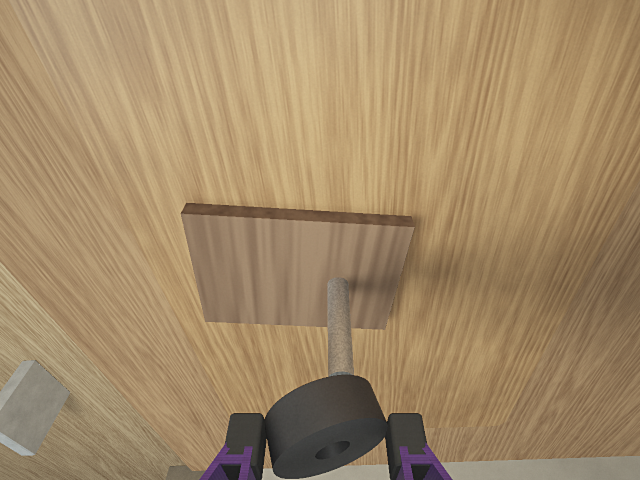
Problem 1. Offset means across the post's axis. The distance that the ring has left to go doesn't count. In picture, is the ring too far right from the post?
No
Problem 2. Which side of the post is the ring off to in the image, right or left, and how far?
Left, 7.7 mm
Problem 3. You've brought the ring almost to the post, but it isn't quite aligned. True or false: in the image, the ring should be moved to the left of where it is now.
False
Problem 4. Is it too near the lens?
Yes
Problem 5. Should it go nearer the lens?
No
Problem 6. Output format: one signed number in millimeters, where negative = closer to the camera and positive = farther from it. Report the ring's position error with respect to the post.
-4.7
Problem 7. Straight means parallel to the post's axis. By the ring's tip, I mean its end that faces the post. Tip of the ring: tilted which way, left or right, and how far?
18° to the left
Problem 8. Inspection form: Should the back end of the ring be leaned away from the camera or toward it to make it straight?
The back end should be leaned 2° toward the camera.
